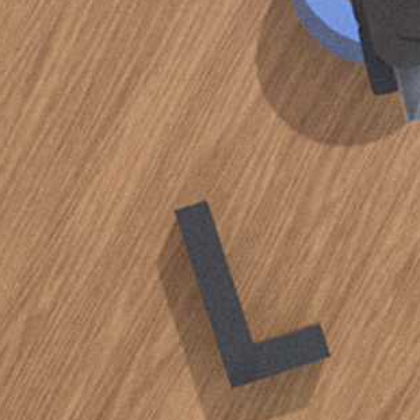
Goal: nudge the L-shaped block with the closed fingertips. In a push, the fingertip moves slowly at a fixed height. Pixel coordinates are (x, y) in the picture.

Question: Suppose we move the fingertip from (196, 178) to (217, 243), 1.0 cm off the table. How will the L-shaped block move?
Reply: It slides along with almost no turn.
